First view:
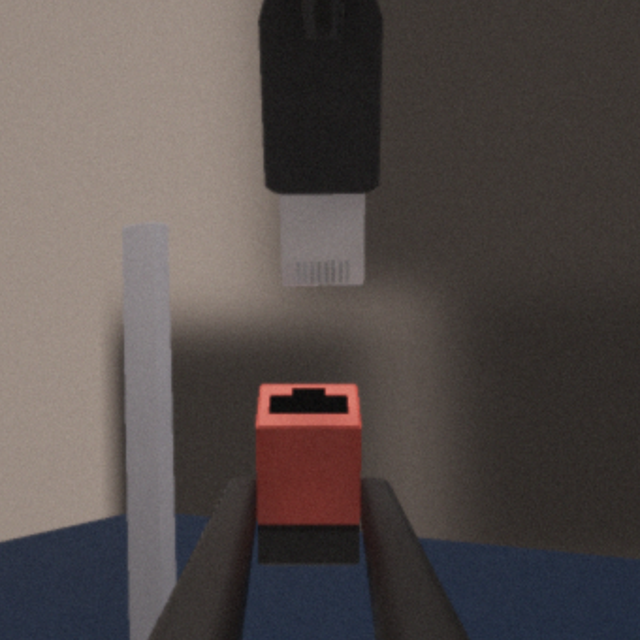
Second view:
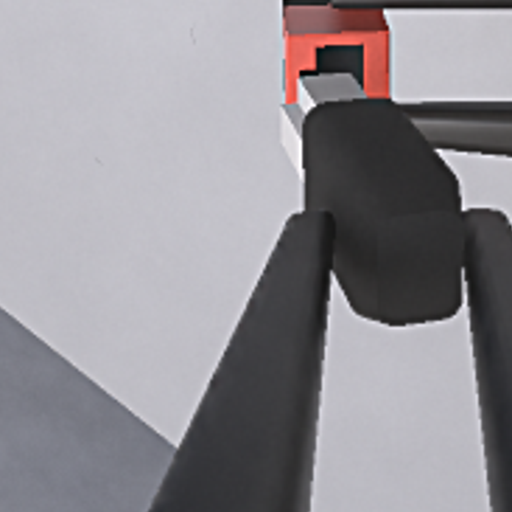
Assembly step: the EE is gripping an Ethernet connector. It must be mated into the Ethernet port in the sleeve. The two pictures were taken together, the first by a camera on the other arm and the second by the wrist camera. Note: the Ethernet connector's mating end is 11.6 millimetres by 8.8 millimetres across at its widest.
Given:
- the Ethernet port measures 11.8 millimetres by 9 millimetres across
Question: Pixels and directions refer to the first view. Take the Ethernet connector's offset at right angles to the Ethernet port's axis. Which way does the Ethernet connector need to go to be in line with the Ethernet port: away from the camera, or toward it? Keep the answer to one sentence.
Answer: It needs to go toward the camera.
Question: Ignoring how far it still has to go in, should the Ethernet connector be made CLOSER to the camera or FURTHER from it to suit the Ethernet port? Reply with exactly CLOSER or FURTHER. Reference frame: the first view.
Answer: CLOSER
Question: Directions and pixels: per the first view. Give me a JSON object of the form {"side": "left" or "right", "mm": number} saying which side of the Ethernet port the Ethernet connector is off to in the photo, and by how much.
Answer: {"side": "right", "mm": 2}
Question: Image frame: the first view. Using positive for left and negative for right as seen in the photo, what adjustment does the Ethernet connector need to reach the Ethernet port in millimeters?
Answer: +2 mm
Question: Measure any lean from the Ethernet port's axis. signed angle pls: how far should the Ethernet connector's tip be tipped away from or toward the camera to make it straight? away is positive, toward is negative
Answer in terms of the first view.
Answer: -9°
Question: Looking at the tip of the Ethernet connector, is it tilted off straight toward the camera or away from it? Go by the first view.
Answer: Away
